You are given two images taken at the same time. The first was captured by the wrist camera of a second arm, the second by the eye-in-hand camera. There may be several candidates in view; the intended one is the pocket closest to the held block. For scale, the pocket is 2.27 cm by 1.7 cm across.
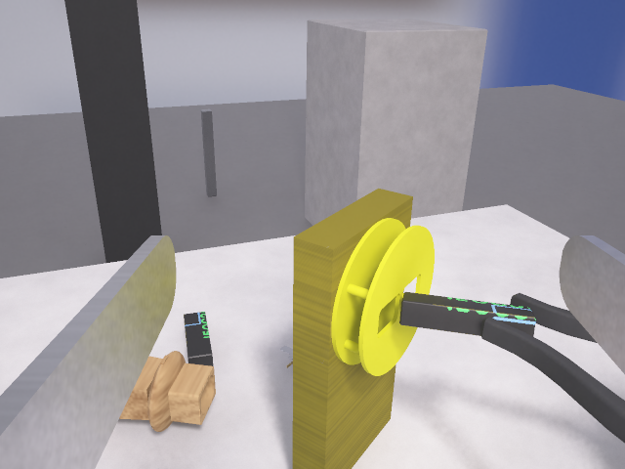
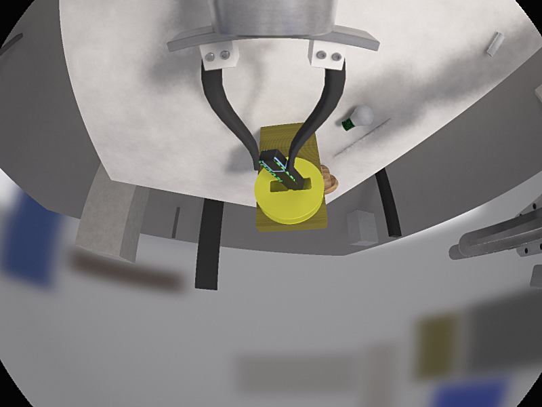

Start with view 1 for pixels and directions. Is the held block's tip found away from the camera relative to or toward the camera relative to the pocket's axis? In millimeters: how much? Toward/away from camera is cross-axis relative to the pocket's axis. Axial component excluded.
away, 2.2 mm

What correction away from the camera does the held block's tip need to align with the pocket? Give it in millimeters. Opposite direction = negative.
-2.2

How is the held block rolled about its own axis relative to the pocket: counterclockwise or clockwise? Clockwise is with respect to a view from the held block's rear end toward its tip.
clockwise

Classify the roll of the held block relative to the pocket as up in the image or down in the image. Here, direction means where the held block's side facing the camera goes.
up

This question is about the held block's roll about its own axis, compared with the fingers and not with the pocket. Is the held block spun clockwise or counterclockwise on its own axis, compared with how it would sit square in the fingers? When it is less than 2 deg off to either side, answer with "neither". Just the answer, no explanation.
clockwise

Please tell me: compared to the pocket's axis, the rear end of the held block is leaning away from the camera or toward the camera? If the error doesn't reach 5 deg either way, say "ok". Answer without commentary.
away

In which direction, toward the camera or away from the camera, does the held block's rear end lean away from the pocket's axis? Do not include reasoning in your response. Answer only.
away
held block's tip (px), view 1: (401, 307)
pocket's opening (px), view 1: (388, 315)
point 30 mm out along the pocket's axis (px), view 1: (444, 336)
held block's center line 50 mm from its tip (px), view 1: (504, 321)
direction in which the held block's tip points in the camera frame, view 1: [-0.97, -0.10, 0.22]
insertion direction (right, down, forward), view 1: [-0.82, -0.25, 0.51]
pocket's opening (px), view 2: (301, 183)
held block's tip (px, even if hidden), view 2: (296, 184)
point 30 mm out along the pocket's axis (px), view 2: (299, 168)
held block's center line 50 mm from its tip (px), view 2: (274, 162)
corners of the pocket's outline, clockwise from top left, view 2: (291, 178), (310, 176), (311, 189), (291, 190)
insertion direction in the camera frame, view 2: [0.16, 0.41, 0.90]
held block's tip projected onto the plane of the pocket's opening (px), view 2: (297, 186)
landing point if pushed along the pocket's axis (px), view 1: (394, 305)

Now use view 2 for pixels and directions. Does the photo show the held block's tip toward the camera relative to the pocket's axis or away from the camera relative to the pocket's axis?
toward

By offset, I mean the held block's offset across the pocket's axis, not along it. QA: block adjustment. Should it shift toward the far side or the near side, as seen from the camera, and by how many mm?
Far side, 3.5 mm

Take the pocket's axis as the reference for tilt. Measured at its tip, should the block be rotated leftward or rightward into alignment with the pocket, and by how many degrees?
Leftward, 21°
